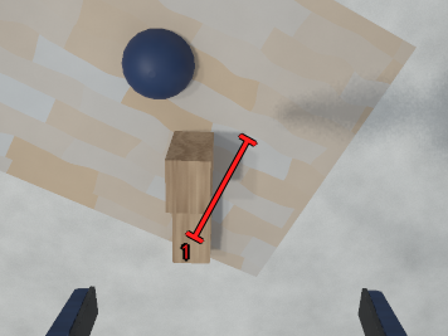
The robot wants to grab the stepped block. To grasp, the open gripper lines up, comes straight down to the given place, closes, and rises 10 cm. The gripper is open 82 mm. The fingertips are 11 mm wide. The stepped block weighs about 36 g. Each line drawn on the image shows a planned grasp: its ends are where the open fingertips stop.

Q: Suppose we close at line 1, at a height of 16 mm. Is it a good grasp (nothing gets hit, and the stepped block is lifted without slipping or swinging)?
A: No.
